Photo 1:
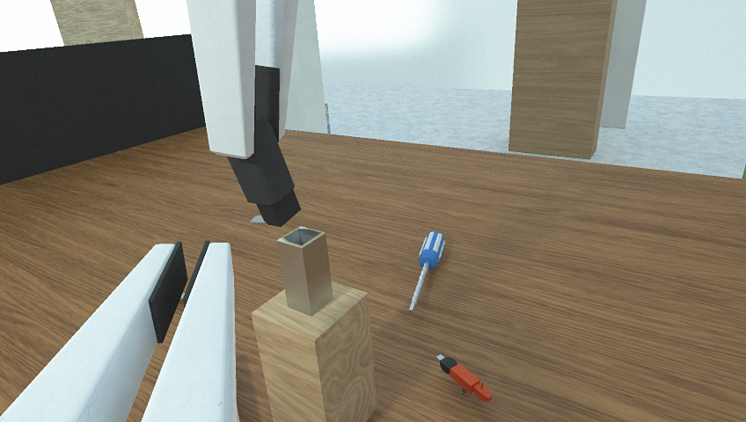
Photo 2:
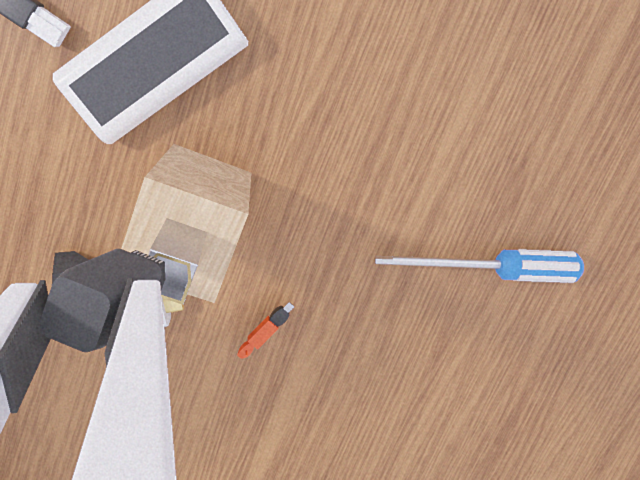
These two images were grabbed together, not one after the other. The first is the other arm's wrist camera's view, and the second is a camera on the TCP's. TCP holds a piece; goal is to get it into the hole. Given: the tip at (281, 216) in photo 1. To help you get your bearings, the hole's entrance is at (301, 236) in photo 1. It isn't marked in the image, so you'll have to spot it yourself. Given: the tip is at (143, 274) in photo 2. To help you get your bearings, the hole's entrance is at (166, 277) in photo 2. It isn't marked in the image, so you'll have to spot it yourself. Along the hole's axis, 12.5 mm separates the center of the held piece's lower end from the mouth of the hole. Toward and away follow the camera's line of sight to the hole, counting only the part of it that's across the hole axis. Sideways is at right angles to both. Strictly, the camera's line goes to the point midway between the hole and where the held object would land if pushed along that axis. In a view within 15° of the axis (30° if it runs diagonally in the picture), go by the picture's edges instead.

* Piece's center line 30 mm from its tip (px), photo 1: (256, 160)
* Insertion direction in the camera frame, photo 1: [0.06, 0.91, 0.41]
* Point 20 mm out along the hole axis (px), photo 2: (157, 301)
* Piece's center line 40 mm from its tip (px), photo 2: (88, 306)
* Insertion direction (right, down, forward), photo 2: [-0.09, -0.31, 0.95]
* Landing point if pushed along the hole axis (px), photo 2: (150, 260)
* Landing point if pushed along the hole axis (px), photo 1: (284, 240)
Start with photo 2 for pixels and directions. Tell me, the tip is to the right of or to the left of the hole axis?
Left
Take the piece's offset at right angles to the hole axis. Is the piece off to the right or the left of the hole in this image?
The left
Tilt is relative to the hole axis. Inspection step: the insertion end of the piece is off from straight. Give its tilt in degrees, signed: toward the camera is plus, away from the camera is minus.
-4°
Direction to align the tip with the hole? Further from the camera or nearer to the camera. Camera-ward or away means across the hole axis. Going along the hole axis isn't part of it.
Further
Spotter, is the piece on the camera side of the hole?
Yes
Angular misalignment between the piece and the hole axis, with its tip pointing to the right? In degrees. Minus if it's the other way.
13
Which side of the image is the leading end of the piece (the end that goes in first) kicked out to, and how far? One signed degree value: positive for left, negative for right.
-13°
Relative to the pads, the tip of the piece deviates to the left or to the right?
Right
